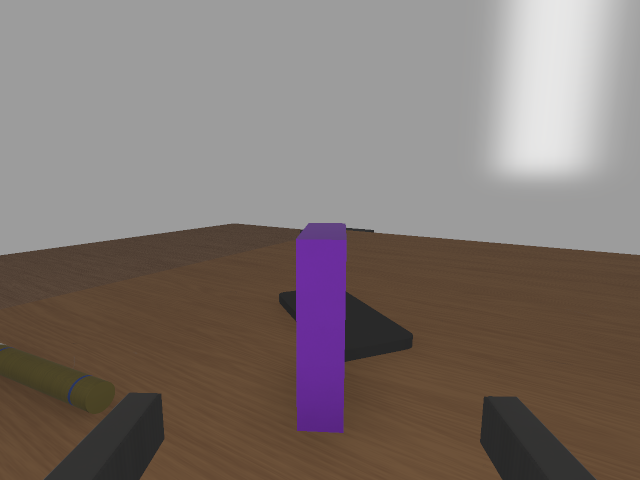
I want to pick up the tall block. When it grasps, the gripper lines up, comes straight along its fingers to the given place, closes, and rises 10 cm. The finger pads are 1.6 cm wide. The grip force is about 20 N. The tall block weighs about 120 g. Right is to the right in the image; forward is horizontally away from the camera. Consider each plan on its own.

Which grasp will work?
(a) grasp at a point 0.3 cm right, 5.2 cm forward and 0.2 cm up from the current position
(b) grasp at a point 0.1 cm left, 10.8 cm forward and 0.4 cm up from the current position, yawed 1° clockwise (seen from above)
(b)

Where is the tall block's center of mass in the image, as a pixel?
[324, 315]

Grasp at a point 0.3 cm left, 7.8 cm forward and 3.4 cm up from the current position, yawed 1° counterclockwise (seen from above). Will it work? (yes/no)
yes

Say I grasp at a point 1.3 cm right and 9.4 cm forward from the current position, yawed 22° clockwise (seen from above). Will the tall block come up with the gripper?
Yes.

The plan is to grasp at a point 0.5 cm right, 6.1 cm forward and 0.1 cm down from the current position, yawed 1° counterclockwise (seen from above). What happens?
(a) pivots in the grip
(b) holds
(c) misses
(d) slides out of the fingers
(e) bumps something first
b

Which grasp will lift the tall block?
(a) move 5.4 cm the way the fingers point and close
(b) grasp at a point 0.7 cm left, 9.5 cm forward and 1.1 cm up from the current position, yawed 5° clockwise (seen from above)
(b)
